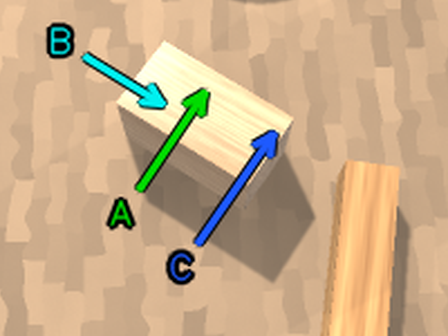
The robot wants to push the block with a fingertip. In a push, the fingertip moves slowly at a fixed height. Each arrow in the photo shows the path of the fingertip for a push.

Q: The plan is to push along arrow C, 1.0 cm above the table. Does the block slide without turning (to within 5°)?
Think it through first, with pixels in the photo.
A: The push goes from (198, 242) to (273, 134).
In the photo, it goes mostly up.
The center of mass is at (204, 127). Projected to the push's height, it's at (205, 134).
The push's line passes right of the center of mass.
Pushing up, right of the center of mass, turns it counterclockwise.
Answer: No.
